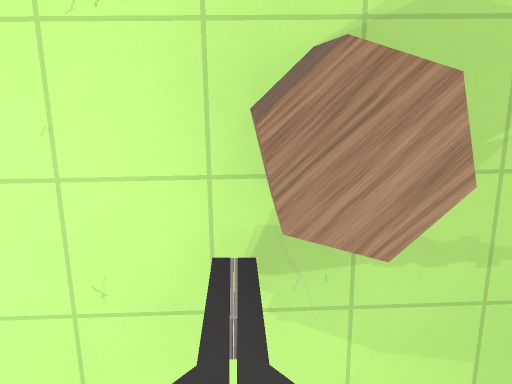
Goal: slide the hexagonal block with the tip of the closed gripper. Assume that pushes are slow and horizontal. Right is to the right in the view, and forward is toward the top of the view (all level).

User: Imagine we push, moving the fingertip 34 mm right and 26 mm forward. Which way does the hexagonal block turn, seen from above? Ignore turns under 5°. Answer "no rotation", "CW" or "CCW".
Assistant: CCW

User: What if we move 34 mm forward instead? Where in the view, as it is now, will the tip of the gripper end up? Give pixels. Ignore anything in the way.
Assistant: [232, 163]
